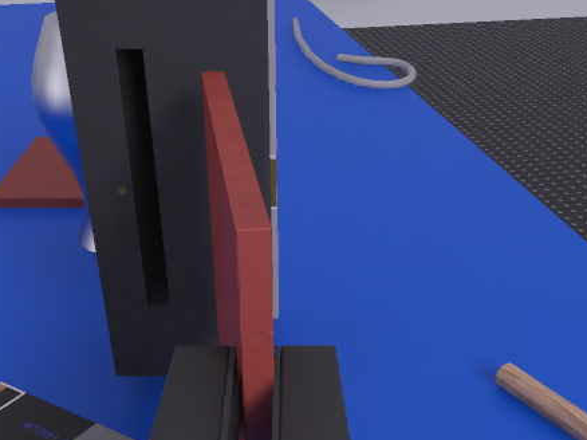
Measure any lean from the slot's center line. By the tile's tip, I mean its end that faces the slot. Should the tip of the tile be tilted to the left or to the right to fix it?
The tip should be tilted to the right.
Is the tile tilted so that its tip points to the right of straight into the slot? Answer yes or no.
no
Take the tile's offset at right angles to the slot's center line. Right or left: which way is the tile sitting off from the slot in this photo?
right
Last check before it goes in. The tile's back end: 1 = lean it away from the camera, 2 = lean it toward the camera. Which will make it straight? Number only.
1
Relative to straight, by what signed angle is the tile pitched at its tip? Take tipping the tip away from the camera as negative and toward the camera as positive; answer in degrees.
-3°
